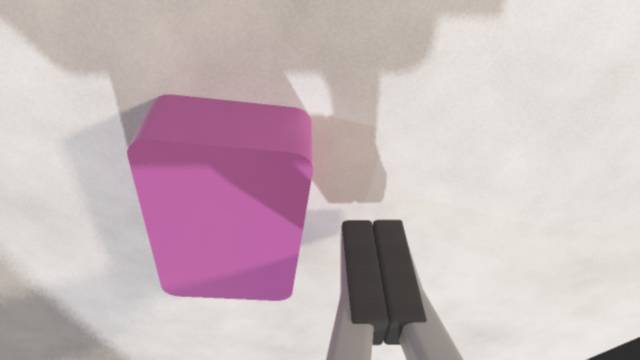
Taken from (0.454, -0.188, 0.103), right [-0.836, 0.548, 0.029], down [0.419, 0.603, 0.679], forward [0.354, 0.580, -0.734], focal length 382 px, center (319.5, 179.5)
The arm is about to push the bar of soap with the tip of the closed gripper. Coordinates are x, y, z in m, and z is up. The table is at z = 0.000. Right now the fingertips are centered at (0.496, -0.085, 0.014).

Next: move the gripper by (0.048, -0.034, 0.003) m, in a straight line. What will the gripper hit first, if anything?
The bar of soap

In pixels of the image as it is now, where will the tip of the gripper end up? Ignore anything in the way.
(205, 238)
